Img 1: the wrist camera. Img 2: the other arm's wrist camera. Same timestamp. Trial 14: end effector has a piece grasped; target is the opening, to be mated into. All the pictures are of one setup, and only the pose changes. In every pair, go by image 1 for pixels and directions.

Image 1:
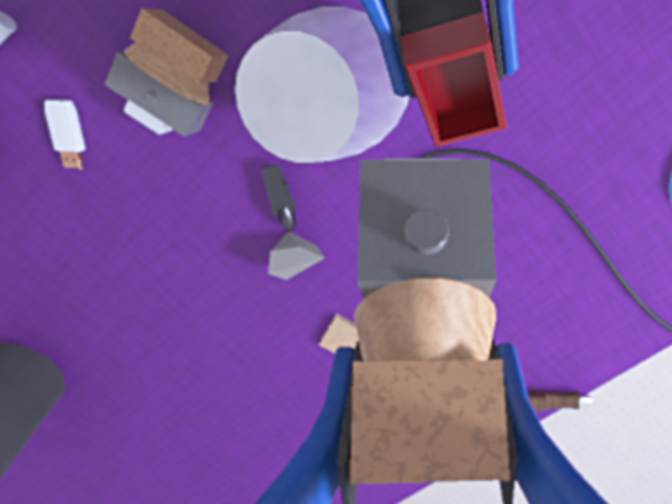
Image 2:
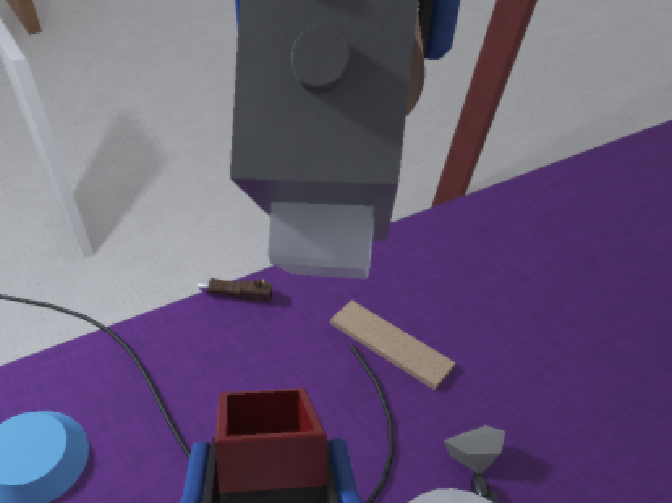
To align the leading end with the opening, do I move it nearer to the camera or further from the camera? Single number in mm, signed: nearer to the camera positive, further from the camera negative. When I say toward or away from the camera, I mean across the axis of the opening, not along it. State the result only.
-3.7
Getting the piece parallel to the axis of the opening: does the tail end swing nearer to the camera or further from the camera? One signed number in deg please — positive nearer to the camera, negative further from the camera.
9
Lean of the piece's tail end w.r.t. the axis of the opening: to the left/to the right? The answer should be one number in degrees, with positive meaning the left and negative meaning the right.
6
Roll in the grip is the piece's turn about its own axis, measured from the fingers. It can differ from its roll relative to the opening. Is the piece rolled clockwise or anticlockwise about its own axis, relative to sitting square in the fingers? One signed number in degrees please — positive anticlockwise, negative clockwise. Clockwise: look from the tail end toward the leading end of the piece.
-1
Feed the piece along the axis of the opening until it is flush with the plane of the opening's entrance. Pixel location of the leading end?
(411, 96)

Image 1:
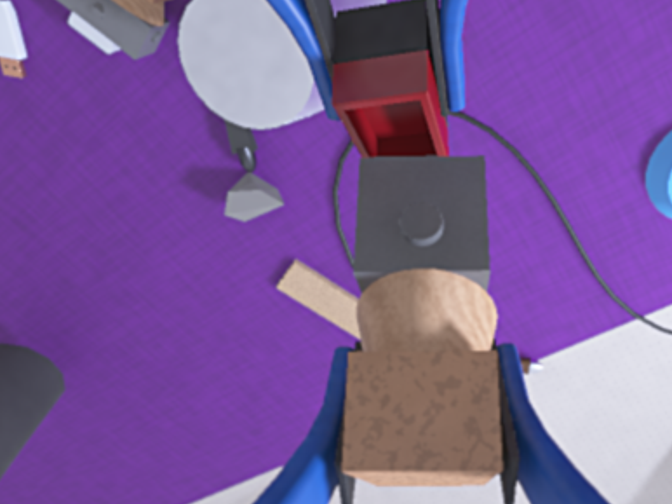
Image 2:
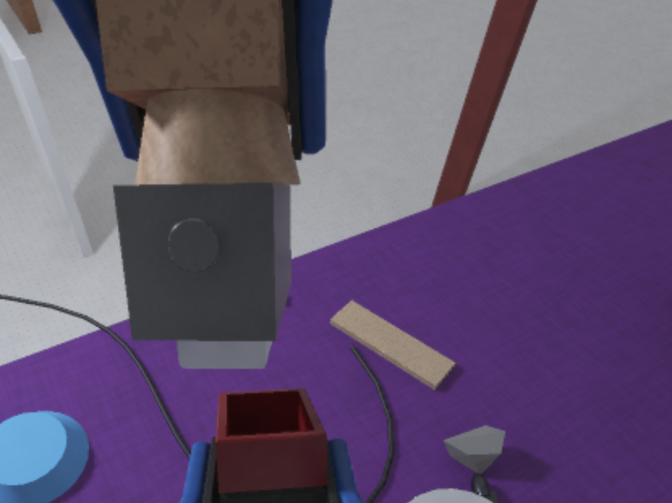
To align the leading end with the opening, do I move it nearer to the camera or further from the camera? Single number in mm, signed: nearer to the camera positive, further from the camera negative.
2.4
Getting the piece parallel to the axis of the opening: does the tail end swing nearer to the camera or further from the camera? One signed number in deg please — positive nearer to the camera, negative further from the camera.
-3
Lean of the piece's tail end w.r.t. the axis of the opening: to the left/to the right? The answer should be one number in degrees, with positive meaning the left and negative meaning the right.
1
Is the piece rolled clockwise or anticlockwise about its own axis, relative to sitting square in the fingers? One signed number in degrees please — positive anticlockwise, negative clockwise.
2
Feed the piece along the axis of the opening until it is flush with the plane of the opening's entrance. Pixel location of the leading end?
(426, 145)
